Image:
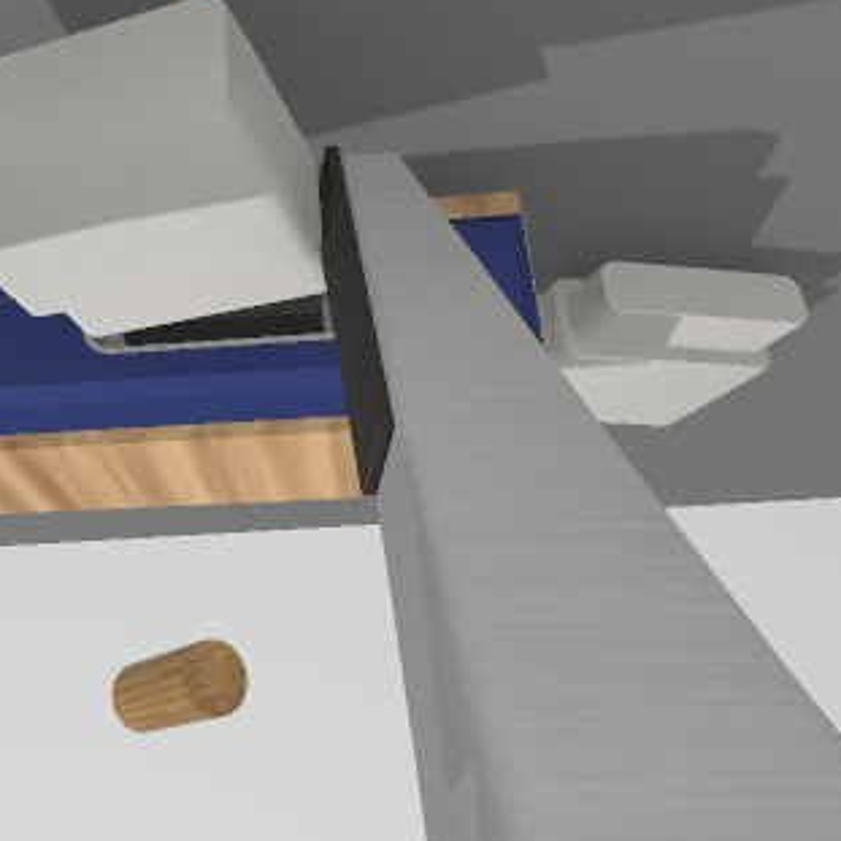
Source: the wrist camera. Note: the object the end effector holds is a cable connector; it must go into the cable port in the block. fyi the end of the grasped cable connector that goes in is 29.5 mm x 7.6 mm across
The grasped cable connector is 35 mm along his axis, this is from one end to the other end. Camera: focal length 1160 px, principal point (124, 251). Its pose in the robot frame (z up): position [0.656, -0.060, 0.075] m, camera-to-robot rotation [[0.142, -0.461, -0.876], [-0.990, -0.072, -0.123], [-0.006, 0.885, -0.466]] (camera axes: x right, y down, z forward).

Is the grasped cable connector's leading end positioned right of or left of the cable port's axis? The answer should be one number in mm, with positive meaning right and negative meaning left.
-1
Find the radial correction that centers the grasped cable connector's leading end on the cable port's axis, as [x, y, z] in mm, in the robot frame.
[0.0, -0.1, -2.0]
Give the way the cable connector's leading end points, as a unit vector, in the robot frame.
[-0.83, -0.55, 0.06]
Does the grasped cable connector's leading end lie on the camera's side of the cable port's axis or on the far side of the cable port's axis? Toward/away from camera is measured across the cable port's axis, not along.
Camera's side
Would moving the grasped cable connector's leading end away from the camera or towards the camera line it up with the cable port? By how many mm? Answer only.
Away, 2 mm
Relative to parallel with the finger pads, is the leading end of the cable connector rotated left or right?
Right
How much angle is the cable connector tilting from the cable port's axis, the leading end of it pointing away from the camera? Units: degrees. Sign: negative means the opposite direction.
-7
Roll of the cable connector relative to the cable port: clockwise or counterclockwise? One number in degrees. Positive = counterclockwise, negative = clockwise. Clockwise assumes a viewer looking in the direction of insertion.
0
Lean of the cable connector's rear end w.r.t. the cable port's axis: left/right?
Left
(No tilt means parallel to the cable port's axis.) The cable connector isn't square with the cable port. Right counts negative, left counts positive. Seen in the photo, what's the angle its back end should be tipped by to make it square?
-14°
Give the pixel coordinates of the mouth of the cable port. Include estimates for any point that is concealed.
(217, 306)
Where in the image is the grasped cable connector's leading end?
(207, 285)
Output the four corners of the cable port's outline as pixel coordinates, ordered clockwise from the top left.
(90, 284), (348, 264), (354, 331), (88, 349)
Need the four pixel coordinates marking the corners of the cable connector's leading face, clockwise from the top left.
(85, 281), (338, 225), (344, 289), (82, 341)
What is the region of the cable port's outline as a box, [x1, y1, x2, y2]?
[88, 264, 354, 349]
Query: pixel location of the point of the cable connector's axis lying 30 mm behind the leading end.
(77, 127)
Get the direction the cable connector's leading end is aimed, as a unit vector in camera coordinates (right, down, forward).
[0.43, 0.48, 0.76]
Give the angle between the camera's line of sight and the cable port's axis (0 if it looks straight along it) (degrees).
26 deg
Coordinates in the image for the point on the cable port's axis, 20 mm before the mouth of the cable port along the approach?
(194, 223)
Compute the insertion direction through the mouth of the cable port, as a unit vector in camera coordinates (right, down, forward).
[0.19, 0.46, 0.87]
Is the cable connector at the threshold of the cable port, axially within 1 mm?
No
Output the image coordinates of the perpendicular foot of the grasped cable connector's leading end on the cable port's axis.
(207, 268)
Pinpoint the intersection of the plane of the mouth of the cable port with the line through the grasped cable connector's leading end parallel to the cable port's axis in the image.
(217, 322)
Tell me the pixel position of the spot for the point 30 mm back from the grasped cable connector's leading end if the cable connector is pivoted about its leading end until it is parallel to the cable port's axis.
(163, 130)
